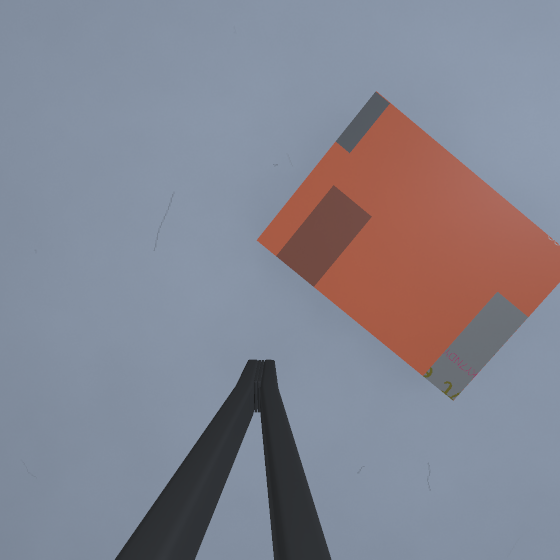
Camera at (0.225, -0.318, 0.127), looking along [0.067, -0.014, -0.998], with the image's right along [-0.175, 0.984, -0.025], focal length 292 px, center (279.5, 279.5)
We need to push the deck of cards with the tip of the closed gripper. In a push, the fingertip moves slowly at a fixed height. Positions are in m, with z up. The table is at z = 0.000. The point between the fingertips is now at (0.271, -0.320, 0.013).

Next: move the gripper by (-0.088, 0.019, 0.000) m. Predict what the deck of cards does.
It slides, and turns clockwise by about 45° (seen from above).

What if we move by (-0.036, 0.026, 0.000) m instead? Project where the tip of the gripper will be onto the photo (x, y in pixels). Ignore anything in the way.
(343, 296)
